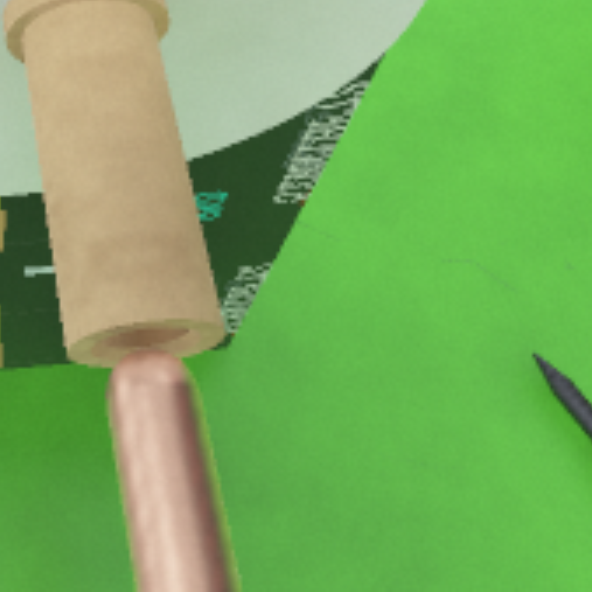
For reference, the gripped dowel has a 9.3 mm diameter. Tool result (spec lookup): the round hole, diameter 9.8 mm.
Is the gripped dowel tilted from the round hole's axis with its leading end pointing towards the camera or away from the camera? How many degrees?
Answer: 0 degrees

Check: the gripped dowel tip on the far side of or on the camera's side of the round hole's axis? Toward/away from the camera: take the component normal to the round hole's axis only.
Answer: Camera's side

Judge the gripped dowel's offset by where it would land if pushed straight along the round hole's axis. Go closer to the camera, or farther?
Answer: Farther.

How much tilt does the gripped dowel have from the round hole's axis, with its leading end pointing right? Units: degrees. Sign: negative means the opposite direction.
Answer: 0

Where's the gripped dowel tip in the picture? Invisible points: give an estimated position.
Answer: (144, 350)

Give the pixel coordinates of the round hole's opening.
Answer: (145, 344)

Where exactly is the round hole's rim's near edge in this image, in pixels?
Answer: (143, 331)

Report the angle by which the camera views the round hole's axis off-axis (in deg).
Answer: 76 degrees

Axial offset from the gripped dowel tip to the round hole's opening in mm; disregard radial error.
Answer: 2.0 mm

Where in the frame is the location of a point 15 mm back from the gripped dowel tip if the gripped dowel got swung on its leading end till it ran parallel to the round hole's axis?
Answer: (177, 528)

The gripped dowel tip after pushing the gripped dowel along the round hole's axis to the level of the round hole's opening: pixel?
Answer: (140, 329)

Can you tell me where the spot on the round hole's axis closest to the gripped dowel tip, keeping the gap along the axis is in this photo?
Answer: (149, 365)
